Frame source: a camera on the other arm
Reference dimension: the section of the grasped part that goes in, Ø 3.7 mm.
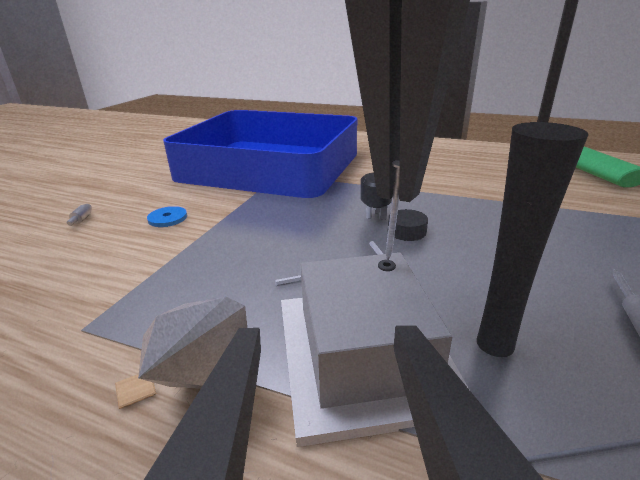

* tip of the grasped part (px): [387, 260]
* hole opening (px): [386, 263]
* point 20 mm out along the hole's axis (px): [388, 232]
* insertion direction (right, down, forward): [0.03, 0.87, 0.50]
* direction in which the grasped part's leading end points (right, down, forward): [-0.02, 0.86, 0.51]
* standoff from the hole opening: 2.2 mm
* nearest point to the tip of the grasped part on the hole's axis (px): [387, 260]
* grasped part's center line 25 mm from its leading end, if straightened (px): [390, 221]
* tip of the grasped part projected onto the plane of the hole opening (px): [387, 264]
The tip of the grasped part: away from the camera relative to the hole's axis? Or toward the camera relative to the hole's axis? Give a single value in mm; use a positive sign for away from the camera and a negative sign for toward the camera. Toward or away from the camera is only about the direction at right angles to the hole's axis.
-0.1
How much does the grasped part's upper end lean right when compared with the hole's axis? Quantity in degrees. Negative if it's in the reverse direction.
+3
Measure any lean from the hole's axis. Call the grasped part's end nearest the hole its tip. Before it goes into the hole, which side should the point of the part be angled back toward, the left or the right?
It should be angled back toward the right.
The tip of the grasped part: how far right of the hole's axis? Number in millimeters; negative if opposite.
+0.3
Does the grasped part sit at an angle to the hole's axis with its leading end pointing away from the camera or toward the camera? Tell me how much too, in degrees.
0°
